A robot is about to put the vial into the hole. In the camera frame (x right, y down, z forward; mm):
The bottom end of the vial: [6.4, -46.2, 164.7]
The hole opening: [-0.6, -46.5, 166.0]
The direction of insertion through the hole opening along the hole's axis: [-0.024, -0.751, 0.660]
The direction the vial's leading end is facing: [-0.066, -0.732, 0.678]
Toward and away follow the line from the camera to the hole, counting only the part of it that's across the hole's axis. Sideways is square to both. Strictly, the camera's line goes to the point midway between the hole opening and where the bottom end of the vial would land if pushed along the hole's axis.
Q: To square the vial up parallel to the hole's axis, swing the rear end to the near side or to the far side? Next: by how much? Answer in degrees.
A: far side, 1°
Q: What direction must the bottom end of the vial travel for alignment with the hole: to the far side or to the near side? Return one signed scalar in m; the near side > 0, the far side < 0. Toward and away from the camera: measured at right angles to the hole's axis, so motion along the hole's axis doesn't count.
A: 0.000
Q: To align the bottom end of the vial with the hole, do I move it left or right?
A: left
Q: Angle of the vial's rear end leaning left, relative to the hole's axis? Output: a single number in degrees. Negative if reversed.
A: -3
